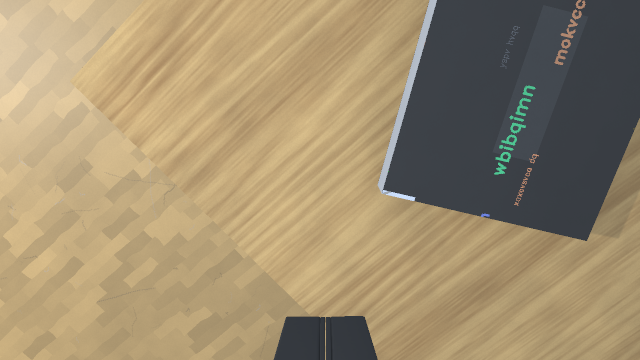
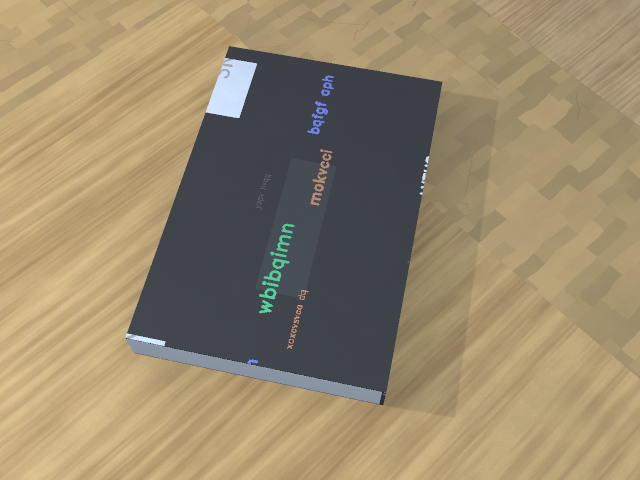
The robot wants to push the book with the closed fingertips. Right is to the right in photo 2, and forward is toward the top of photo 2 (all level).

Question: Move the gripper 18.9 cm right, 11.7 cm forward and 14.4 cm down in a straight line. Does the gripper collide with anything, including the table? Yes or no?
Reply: No
